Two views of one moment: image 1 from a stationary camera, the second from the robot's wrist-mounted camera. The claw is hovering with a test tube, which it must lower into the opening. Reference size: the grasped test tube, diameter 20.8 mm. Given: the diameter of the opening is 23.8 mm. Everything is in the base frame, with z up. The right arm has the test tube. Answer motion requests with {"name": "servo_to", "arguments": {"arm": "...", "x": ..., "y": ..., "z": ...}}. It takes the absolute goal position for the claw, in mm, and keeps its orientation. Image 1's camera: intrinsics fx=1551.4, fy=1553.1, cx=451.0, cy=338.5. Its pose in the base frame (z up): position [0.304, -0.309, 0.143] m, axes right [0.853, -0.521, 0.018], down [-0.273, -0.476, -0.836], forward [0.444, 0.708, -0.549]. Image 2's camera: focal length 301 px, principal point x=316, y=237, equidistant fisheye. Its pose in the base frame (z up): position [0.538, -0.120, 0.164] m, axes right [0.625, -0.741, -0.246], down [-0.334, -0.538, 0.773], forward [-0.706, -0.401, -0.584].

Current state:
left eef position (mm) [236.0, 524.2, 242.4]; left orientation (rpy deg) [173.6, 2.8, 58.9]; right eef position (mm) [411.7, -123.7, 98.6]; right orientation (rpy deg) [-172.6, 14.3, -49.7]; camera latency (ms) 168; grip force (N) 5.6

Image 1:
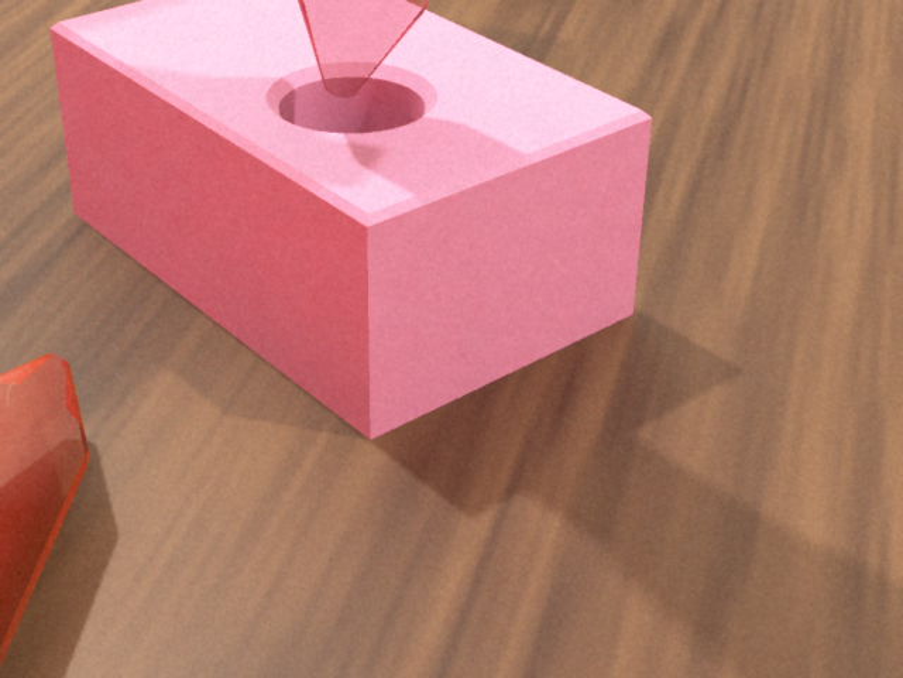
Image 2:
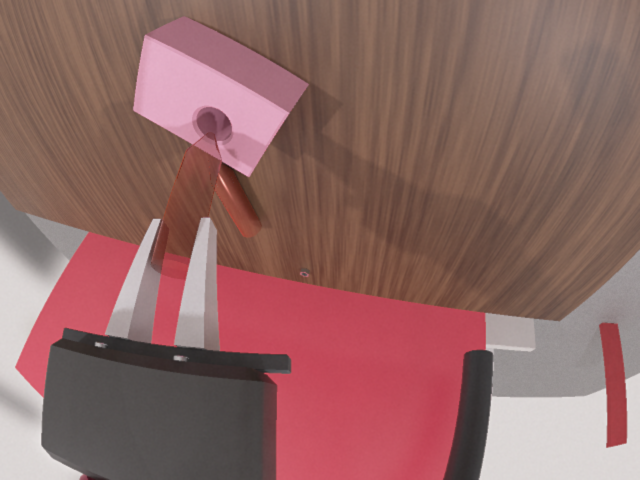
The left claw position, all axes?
[236.0, 524.2, 242.4]
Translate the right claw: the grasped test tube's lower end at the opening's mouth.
{"name": "servo_to", "arguments": {"arm": "right", "x": 415.1, "y": -121.1, "z": 95.4}}
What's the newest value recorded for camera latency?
168 ms
